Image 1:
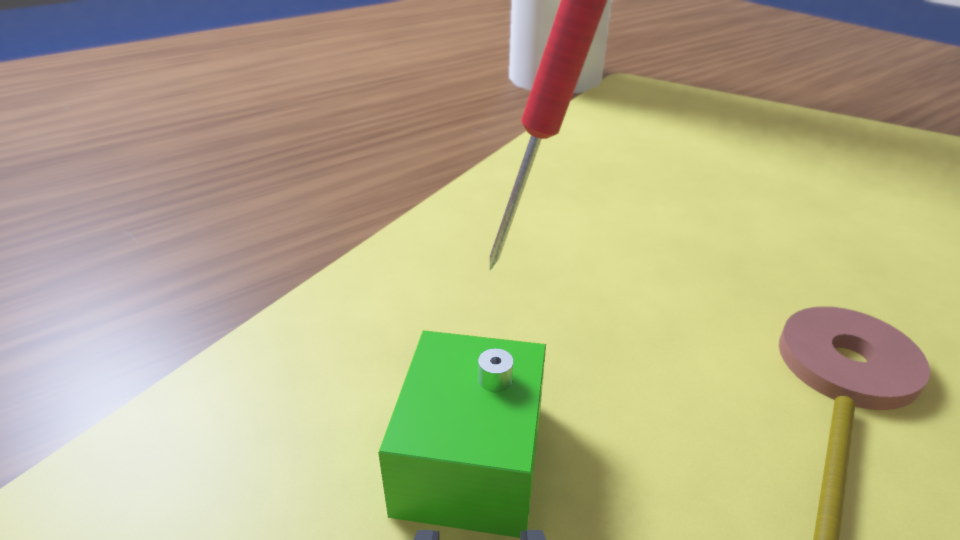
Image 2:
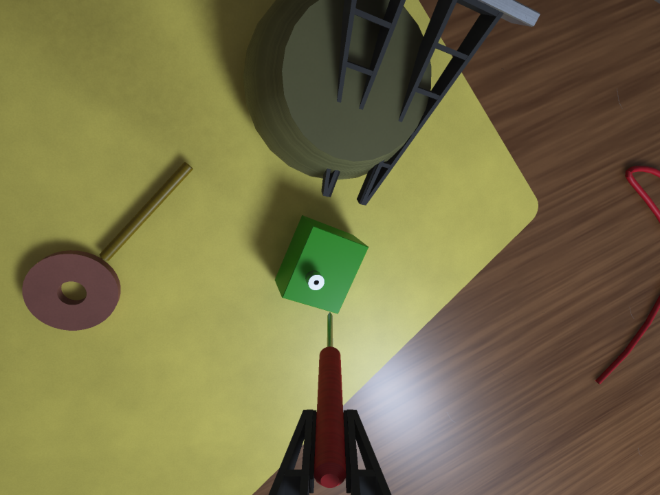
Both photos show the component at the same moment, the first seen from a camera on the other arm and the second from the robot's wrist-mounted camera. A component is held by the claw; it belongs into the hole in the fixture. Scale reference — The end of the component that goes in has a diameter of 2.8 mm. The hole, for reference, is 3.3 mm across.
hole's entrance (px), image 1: [495, 360]
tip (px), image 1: [489, 270]
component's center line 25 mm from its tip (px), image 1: [518, 187]
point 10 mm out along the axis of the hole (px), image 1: [496, 334]
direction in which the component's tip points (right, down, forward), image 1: [-0.28, 0.82, 0.50]
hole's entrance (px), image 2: [316, 282]
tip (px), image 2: [329, 312]
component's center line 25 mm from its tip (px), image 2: [329, 336]
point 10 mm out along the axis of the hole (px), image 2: [320, 289]
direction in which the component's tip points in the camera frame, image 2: [0.00, -0.30, 0.95]
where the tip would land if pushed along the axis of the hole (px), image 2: [317, 292]
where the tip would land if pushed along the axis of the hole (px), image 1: [488, 346]

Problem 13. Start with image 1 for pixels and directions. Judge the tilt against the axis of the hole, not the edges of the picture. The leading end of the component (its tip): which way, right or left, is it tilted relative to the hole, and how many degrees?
Left, 16°

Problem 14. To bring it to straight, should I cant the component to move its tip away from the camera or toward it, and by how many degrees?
Tip away from the camera, 5°

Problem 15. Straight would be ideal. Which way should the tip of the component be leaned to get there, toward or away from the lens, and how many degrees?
Away from the lens, 5°

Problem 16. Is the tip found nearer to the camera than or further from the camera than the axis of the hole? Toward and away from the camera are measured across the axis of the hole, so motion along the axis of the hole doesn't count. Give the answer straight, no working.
further

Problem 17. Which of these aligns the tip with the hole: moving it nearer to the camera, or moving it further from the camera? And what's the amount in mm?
5.9 mm nearer

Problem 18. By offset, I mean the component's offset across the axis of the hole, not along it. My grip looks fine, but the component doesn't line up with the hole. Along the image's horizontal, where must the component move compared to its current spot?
To the right of it.
